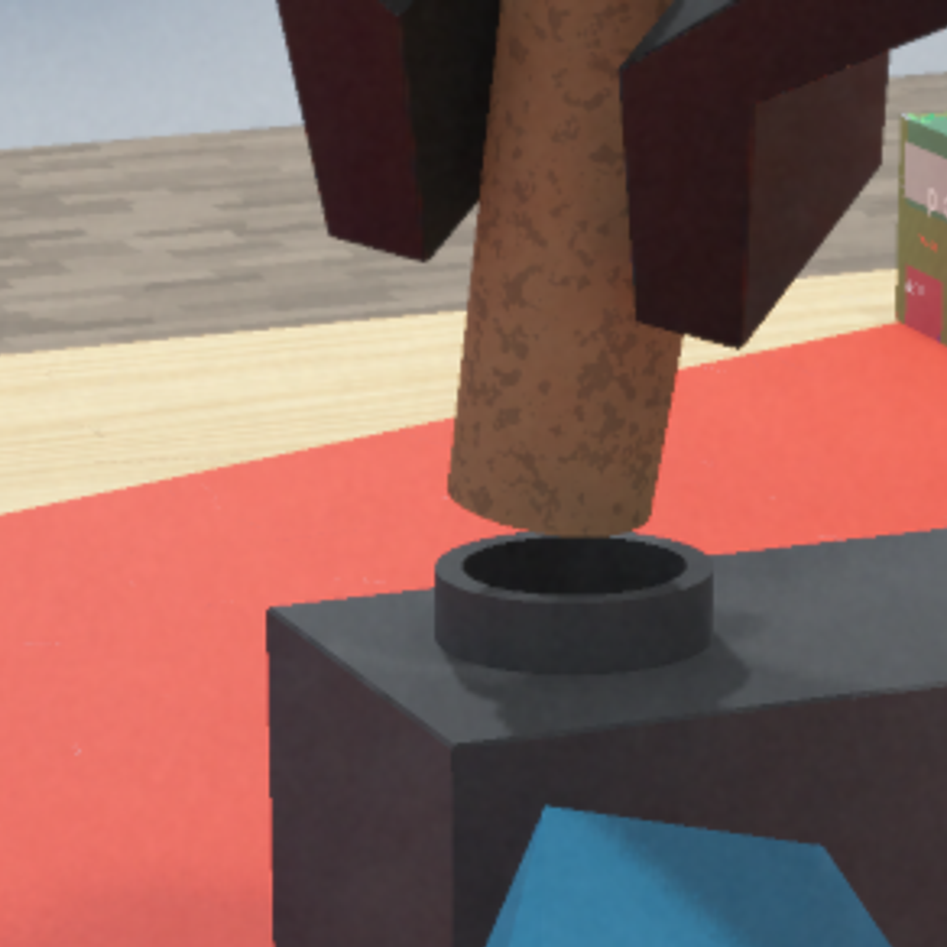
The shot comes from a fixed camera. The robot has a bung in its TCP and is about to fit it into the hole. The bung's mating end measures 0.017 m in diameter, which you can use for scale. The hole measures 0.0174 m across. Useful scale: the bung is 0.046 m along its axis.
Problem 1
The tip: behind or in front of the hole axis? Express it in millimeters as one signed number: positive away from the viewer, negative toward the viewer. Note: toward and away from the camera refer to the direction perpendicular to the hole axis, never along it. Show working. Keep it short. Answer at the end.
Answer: Tip at (549,500), hole at (574,565)
Gap along the axis ≈ 4.8 mm
Pushed straight in, it lands at (549,560)
Its miss has a component of 4.7 px away from the viewer
Scale that way ≈ 3.42 px/mm
Offset = 4.7 / 3.42 = 1.4 mm
Final answer: 1.4
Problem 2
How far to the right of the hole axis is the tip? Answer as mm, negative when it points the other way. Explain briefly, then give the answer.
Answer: Tip at (549,500), hole at (574,565)
Gap along the axis ≈ 4.8 mm
Pushed straight in, it lands at (549,560)
Its miss has a component of 25.1 px to the left
Scale that way ≈ 12.95 px/mm
Offset = 25.1 / 12.95 = 1.9 mm
Final answer: -1.9
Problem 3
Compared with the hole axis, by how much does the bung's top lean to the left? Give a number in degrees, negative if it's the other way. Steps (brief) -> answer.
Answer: Tip at (549,500)
30 mm back along its center line: (605,120)
If it were straight, that would be at (549,110)
The difference has a component of 56.1 px to the right
At about 13.43 px/mm, that's 56.1 / 13.43 = 4.2 mm
Its top leans asin(4.2 / 30) = 8° that way, so its tip points to the left
Final answer: -8
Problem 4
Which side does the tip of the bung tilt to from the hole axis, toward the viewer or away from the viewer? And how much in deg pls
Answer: 4° away
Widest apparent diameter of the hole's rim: 225 px
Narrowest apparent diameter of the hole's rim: 60 px
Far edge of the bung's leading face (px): (550,467)
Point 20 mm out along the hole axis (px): (574,309)
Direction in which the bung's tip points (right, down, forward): [-0.12, 0.90, 0.42]
